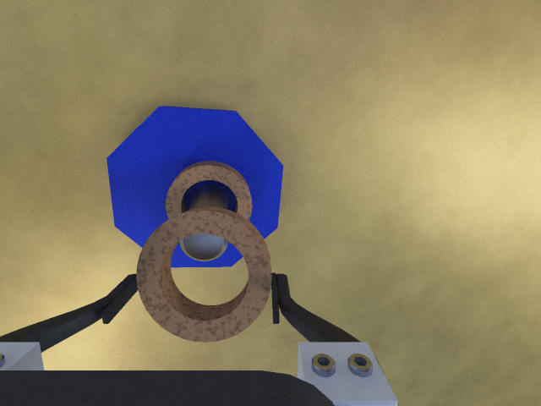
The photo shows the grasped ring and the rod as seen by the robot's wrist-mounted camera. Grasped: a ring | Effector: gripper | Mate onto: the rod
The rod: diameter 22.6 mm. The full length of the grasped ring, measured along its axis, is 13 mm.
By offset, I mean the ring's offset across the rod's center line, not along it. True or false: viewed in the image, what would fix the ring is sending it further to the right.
False
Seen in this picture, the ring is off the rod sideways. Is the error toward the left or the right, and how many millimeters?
Toward the right, 4.4 mm
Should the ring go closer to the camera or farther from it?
Closer
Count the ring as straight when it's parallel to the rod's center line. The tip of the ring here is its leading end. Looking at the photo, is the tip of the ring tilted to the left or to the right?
To the right.
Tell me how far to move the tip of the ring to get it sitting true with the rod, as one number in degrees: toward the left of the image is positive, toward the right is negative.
9.6°
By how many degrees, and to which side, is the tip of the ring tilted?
9.6° to the right
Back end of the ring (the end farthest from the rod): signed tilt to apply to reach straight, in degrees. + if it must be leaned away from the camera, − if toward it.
13.5°
